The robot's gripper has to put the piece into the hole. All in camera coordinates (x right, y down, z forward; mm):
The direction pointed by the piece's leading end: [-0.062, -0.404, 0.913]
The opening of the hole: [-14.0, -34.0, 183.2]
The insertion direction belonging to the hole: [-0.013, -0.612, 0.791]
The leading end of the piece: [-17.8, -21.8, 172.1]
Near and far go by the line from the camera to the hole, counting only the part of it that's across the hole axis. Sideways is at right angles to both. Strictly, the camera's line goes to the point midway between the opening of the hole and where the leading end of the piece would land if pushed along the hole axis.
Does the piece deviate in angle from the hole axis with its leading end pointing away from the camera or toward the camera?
away
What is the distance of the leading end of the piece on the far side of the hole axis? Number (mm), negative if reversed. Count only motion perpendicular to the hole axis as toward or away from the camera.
3.4
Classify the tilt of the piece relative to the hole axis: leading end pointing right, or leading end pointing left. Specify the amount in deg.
1° left
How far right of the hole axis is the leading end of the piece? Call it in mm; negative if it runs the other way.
-3.6
